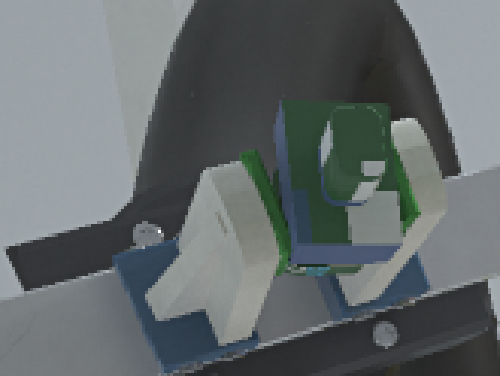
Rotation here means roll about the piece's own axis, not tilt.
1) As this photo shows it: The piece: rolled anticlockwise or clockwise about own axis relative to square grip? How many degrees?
clockwise, 16 degrees
